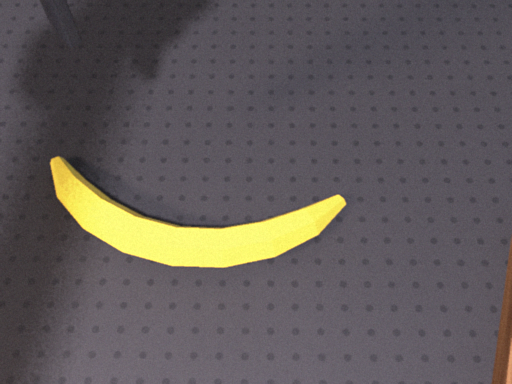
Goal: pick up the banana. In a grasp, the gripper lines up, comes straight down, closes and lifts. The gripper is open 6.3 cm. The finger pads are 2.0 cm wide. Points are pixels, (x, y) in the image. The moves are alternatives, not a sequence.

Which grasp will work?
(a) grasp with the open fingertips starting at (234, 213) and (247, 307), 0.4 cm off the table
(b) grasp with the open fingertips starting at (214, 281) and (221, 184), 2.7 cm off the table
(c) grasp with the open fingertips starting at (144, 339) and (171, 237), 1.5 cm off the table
(a)
